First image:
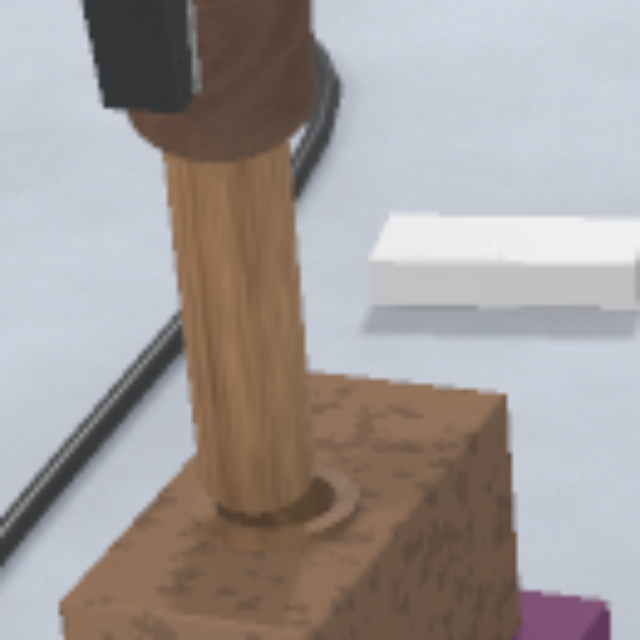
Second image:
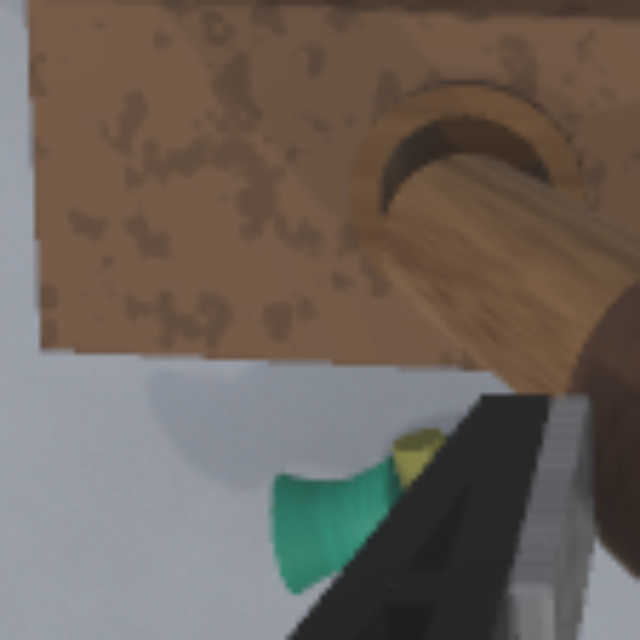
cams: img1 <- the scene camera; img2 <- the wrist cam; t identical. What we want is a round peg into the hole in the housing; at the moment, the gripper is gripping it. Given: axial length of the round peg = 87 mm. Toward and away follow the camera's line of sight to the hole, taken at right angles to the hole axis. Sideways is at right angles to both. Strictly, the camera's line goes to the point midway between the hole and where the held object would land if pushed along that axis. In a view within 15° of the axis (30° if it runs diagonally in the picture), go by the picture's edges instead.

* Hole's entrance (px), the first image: (275, 499)
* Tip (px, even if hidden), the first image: (258, 477)
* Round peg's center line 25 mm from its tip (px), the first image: (244, 336)
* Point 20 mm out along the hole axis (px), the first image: (262, 344)
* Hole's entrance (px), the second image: (466, 199)
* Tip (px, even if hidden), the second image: (459, 234)
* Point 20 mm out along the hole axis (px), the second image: (432, 286)
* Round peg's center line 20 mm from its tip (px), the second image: (525, 279)
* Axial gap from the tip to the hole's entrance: 2.5 mm
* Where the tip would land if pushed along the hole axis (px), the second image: (463, 224)
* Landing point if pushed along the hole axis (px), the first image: (259, 496)
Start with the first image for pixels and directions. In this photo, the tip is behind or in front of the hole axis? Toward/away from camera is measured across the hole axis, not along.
Behind
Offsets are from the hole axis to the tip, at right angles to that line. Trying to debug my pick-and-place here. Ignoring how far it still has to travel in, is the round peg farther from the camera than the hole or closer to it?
Farther
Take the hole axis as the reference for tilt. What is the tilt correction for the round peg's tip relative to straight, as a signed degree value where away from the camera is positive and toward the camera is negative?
-24°
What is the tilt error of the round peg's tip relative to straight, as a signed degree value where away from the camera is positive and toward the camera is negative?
+24°
